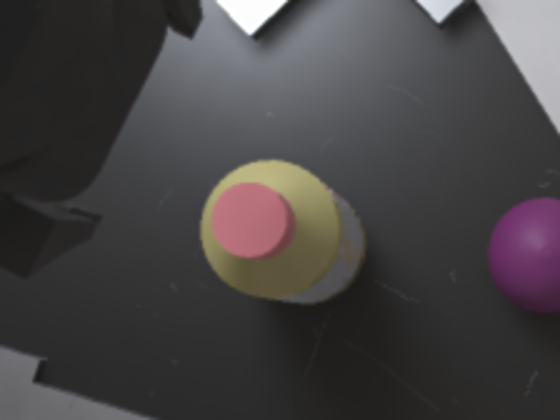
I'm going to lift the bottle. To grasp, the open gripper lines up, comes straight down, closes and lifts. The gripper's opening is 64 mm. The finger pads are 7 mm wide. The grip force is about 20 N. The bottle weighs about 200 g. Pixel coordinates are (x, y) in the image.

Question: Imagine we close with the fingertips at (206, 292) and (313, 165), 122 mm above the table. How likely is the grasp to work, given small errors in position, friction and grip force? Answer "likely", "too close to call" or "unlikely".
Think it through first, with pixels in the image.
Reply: Way in: clear.
The fingers overlap it by 25 mm from their tips.
Width at the pads: 28 mm
Once gripped, the pads press on it about 15° from head-on.
Weight: about 200 g
Center of mass: (286, 236), 1 mm horizontally from the middle of where it's gripped
The pads can hold that.
Answer: likely
